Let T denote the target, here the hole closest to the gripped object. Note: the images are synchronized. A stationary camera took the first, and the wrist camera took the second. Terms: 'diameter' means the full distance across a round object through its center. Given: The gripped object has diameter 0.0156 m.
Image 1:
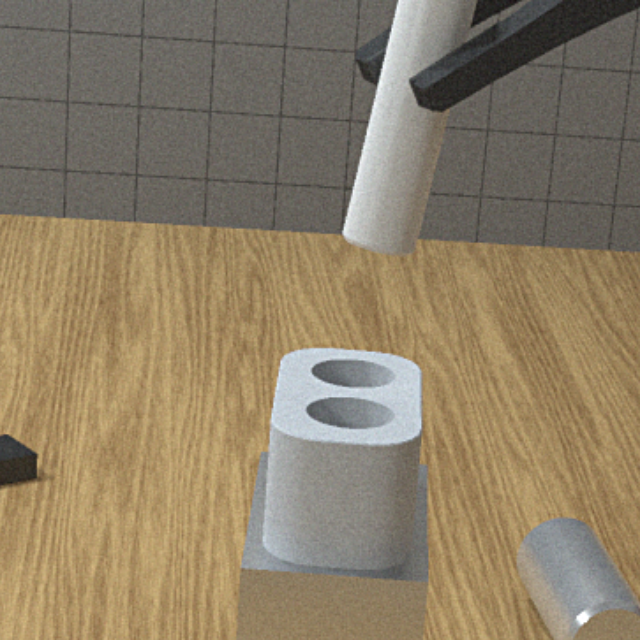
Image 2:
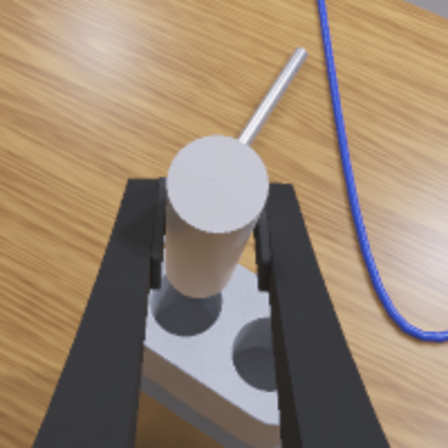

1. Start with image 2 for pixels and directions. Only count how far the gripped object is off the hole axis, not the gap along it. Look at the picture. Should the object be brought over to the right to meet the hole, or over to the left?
left
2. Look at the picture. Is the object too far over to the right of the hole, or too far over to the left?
right
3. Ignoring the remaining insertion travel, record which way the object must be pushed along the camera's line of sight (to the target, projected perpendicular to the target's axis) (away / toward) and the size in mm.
Away, 4.6 mm
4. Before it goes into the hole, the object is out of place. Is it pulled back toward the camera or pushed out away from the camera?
Pulled back
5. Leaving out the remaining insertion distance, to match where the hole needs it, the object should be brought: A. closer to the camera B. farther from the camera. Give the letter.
B
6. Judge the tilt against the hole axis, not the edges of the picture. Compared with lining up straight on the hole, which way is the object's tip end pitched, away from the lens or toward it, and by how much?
Away from the lens, 11°
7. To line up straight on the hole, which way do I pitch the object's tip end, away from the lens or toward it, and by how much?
Toward the lens, 11°
